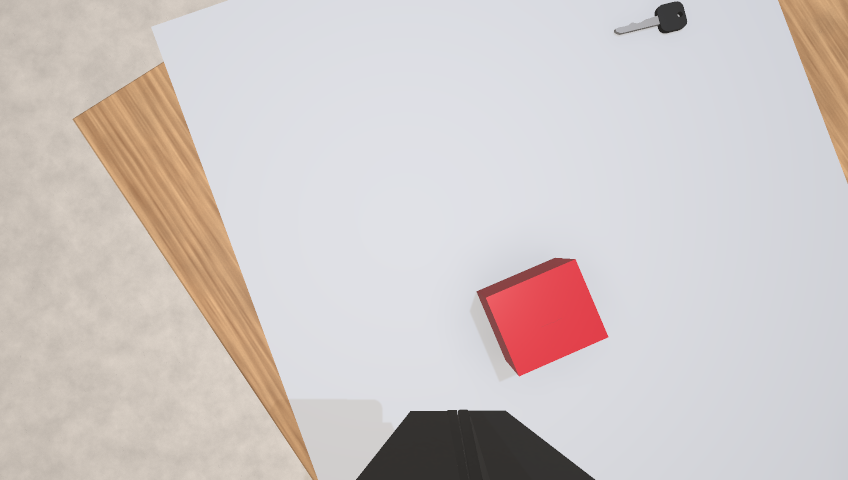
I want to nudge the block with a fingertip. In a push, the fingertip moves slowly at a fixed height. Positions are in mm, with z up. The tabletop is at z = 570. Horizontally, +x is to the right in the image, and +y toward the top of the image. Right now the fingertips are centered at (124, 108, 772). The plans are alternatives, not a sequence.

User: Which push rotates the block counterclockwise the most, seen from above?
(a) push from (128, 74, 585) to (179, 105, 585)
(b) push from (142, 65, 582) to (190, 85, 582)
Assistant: (b)

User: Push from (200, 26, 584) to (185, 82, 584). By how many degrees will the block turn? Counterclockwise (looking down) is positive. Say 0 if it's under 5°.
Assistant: -17

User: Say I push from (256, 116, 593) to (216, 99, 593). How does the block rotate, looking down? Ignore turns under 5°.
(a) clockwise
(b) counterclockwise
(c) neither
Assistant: a

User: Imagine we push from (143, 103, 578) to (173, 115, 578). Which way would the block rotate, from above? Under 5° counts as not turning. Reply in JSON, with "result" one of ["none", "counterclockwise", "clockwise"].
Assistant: {"result": "clockwise"}

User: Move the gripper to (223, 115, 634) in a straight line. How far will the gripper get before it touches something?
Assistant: All the way
